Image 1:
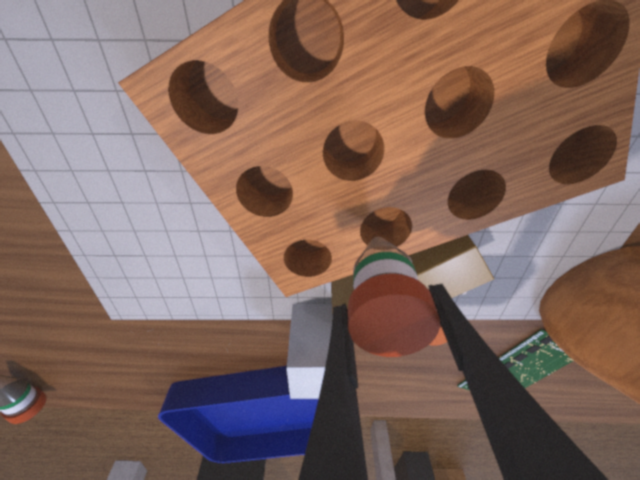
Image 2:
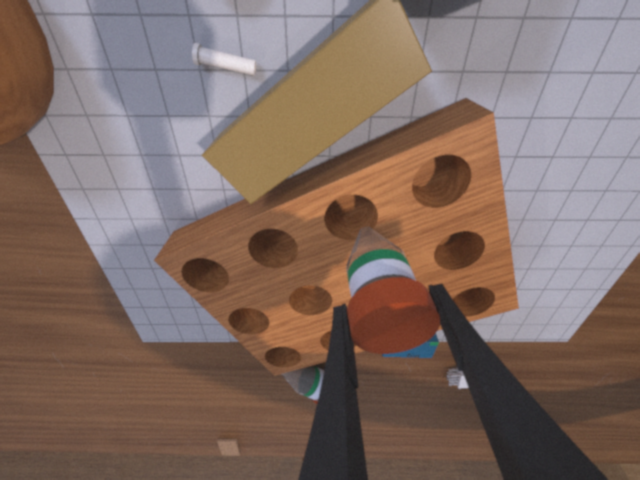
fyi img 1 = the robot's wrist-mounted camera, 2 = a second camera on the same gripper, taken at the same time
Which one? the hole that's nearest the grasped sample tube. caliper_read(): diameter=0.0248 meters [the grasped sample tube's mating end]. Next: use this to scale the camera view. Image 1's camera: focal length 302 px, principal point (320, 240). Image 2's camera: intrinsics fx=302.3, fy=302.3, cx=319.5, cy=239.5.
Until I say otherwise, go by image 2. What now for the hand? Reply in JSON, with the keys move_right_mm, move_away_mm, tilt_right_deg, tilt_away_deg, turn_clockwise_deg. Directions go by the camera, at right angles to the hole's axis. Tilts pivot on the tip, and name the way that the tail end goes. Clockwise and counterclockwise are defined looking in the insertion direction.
{"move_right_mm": -5.8, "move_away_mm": -1.8, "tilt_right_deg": -3, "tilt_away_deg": -5, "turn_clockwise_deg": 0}

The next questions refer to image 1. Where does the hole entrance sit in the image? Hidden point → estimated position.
(385, 229)

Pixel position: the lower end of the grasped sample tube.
(377, 242)

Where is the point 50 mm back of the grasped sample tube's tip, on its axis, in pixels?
(392, 321)

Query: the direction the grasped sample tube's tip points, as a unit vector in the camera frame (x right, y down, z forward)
[0.06, -0.53, 0.84]

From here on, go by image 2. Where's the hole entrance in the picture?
(351, 218)

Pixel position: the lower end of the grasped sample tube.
(365, 231)

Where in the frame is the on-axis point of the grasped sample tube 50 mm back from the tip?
(393, 322)

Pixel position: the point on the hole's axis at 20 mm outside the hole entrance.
(354, 242)

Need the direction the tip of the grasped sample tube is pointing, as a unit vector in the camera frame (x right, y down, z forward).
[-0.07, -0.64, 0.76]

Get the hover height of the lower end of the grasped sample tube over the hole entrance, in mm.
11.1 mm

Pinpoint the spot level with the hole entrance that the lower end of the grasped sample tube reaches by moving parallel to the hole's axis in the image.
(363, 219)

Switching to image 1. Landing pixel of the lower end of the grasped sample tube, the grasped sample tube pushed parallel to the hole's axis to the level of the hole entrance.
(374, 229)

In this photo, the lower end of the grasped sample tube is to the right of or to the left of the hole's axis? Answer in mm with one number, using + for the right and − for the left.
-5.5

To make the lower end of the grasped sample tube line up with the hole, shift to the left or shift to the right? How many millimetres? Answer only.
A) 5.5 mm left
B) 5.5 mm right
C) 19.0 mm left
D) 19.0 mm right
B
